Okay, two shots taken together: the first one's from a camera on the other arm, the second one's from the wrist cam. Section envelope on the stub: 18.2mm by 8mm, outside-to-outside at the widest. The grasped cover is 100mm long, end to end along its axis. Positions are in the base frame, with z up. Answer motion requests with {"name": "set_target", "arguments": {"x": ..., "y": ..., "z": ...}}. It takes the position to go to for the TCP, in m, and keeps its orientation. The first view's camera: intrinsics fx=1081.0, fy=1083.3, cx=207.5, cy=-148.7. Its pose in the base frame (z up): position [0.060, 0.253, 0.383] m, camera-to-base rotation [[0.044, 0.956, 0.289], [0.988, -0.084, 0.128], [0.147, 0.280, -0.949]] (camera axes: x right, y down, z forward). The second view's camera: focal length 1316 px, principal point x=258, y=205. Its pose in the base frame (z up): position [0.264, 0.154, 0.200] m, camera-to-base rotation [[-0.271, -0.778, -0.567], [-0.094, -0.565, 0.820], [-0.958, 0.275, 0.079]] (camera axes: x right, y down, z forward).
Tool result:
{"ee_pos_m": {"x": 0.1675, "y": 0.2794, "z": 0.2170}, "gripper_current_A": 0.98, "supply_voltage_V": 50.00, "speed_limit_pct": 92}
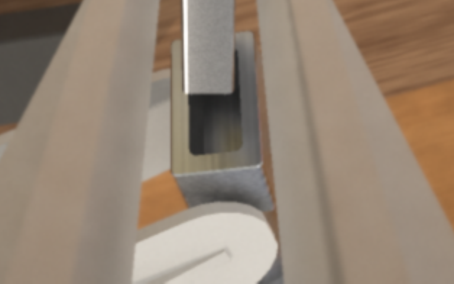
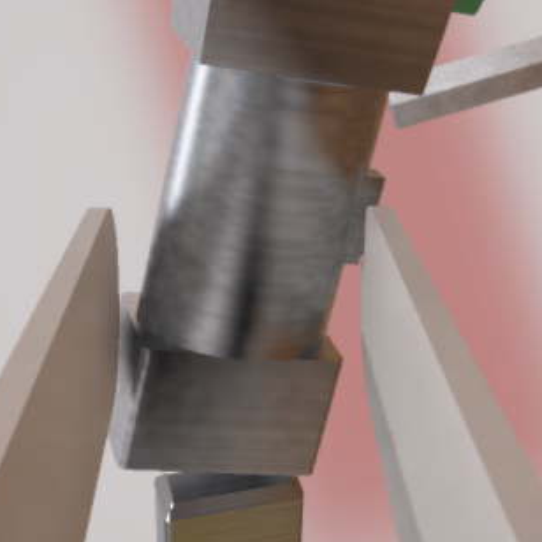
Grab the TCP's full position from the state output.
{"x": 0.1675, "y": 0.2794, "z": 0.2170}
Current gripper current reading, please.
0.98 A
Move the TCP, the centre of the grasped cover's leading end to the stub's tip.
{"name": "set_target", "arguments": {"x": 0.1606, "y": 0.2788, "z": 0.2159}}
